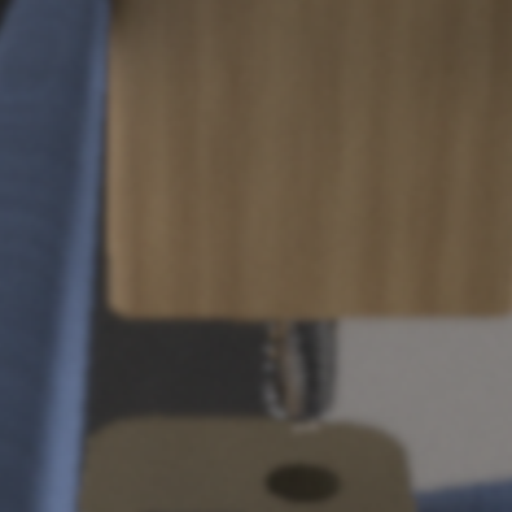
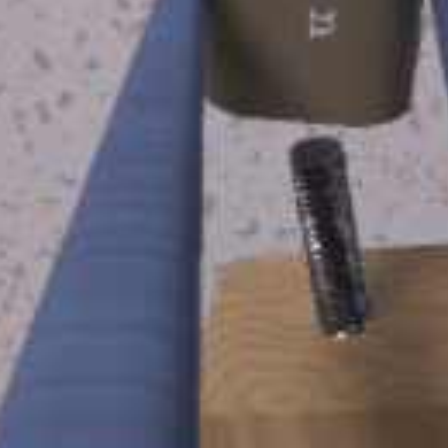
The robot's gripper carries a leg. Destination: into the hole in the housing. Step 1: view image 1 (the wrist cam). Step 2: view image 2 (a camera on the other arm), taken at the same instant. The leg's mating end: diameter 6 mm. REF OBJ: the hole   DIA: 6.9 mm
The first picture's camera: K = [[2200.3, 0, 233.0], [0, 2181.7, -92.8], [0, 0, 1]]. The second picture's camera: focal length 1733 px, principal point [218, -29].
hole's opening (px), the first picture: [303, 483]
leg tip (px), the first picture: [301, 402]
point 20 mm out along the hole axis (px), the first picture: [309, 275]
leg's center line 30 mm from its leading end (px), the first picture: [311, 110]
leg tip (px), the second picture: [315, 147]
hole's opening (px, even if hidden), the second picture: [322, 83]
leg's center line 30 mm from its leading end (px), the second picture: [357, 394]
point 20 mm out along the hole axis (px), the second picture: [315, 255]
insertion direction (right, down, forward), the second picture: [0.01, -0.93, -0.36]
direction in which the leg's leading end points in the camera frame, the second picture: [-0.17, -0.93, -0.33]
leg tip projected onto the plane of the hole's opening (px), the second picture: [317, 81]
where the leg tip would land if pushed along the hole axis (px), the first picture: [299, 479]

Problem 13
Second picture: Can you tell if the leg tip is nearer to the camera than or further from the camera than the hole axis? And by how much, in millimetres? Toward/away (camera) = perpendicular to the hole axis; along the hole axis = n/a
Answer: further, 0.4 mm

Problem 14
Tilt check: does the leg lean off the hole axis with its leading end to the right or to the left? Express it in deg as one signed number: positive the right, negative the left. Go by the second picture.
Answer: -11

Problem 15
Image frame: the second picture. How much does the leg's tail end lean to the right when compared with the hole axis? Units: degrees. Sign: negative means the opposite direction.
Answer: 11
